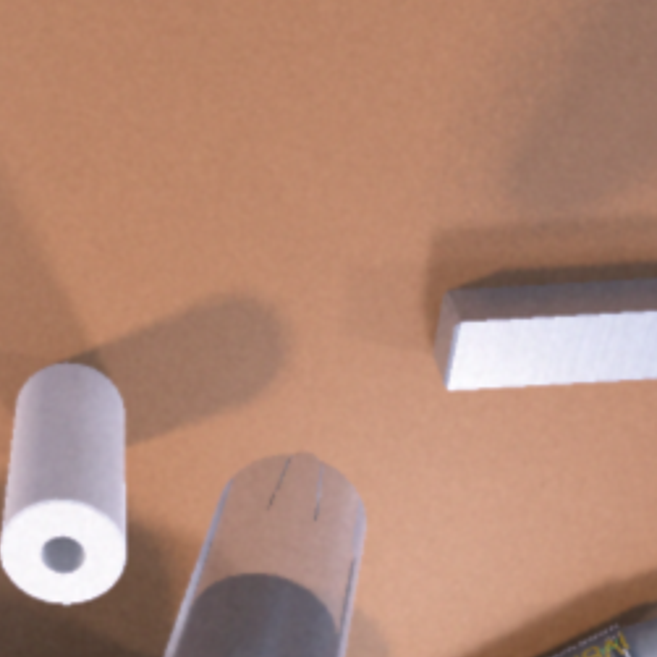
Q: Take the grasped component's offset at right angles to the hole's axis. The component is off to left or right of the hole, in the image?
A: Right
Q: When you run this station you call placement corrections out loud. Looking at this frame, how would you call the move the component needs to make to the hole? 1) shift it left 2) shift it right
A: 1
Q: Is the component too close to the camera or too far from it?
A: Too close
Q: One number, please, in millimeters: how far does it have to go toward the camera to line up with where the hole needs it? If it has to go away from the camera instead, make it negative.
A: -16 mm
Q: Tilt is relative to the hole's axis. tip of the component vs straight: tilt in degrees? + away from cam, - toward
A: +4°
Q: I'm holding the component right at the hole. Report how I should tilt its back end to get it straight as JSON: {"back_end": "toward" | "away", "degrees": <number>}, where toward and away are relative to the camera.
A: {"back_end": "away", "degrees": 4}
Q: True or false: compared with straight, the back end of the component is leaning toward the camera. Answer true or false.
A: true
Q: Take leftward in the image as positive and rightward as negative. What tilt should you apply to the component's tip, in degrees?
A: 14°
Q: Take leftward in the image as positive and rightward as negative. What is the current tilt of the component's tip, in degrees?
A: -14°
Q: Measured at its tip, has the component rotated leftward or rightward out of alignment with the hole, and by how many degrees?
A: Rightward, 14°
